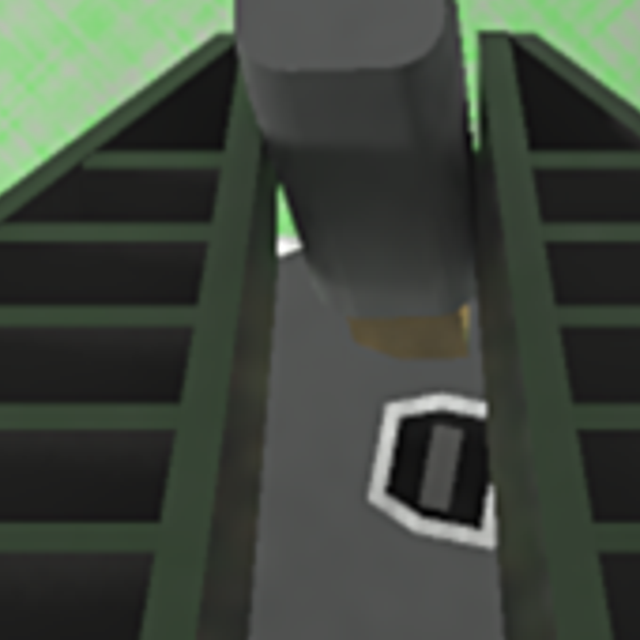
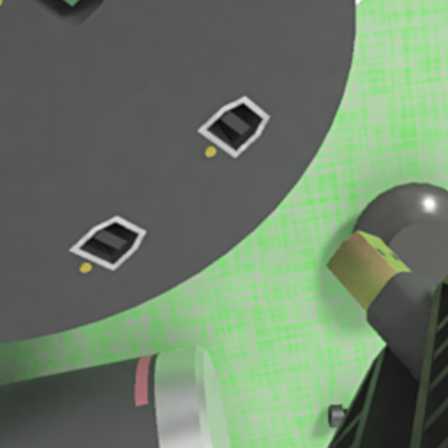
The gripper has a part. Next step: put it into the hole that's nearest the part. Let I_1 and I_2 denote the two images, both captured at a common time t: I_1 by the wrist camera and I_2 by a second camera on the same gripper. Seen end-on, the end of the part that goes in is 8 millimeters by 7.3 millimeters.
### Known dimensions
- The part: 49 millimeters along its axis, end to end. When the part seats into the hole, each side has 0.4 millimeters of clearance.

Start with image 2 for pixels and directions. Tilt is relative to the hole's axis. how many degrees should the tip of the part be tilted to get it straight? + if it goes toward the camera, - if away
+1.6°
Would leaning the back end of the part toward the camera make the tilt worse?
Yes
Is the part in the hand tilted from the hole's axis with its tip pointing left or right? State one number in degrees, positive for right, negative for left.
-5.3
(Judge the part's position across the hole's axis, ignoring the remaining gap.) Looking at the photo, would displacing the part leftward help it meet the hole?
Yes
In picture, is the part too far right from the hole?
Yes
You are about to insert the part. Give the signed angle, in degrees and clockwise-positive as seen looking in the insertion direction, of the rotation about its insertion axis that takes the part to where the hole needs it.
+11.4°
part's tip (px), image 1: [411, 299]
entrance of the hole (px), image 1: [441, 464]
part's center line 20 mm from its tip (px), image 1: [387, 192]
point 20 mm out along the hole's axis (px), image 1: [452, 400]
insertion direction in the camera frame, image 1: [-0.02, 0.47, 0.88]
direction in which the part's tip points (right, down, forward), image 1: [0.08, 0.48, 0.88]
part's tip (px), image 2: [354, 251]
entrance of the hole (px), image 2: [237, 125]
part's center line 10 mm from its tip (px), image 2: [389, 290]
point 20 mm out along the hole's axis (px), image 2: [284, 194]
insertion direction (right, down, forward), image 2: [-0.53, -0.65, 0.54]
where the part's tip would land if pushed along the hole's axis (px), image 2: [256, 114]
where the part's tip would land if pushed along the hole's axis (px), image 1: [397, 438]
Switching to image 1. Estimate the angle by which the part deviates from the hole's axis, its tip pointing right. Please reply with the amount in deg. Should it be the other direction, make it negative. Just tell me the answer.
5.5
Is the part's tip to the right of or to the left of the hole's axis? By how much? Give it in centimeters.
left, 0.3 cm
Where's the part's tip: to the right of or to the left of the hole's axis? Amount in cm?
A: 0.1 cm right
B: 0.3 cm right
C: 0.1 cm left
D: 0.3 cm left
D
